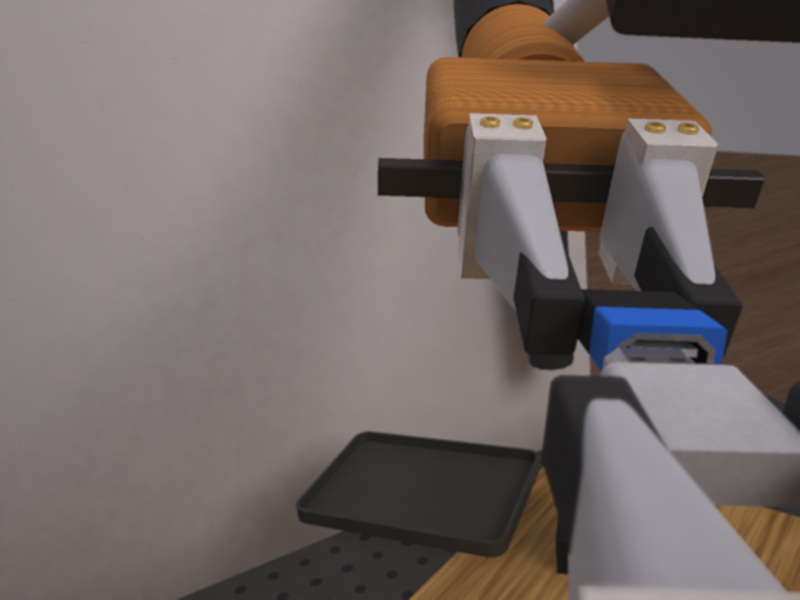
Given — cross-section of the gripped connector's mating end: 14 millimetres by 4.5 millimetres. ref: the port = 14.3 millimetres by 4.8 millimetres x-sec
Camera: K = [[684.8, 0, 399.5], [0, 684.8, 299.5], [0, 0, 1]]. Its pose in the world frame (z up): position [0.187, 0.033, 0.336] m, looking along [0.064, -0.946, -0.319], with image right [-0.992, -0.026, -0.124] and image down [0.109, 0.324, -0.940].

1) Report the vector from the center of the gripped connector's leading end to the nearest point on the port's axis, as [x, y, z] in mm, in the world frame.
[-4.2, 0.0, -0.8]
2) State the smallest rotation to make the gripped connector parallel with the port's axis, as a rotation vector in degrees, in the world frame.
[5, 0, 1]
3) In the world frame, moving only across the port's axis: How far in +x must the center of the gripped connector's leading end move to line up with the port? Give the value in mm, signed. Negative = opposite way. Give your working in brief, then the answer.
Move right ≈ 4.2 mm, along [-0.99, -0.01, -0.12]
Move down in the image ≈ 0.2 mm, along [0.12, 0.05, -0.99]
x: 4.2 × -0.99 + 0.2 × 0.12 = -4.1 mm
=> -4.1
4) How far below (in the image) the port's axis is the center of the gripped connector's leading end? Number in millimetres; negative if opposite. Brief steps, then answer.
Tip at (646, 360), port at (665, 353)
Gap along the axis ≈ 3.6 mm
Pushed straight in, it lands at (639, 352)
Its miss has a component of 1.3 px up in the image
Scale that way ≈ 5.68 px/mm
Offset = 1.3 / 5.68 = 0.2 mm
=> -0.2
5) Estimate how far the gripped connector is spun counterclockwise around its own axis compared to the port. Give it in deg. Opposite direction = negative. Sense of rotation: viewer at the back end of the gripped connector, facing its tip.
0
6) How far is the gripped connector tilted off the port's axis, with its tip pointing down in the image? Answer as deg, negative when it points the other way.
-5
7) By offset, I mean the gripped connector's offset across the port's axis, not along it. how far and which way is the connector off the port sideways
4.2 mm left
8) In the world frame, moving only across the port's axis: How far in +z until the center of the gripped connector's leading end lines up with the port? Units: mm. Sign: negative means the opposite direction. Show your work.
Move right ≈ 4.2 mm, along [-0.99, -0.01, -0.12]
Move down in the image ≈ 0.2 mm, along [0.12, 0.05, -0.99]
z: 4.2 × -0.12 + 0.2 × -0.99 = -0.7 mm
=> -0.7
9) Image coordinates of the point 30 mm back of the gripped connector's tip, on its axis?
(727, 470)
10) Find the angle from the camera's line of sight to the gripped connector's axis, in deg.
32°
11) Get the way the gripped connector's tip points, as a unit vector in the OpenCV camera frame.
[0.01, -0.36, 0.93]
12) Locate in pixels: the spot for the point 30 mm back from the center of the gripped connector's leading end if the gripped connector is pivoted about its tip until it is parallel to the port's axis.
(731, 451)
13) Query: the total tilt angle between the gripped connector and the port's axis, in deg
5°
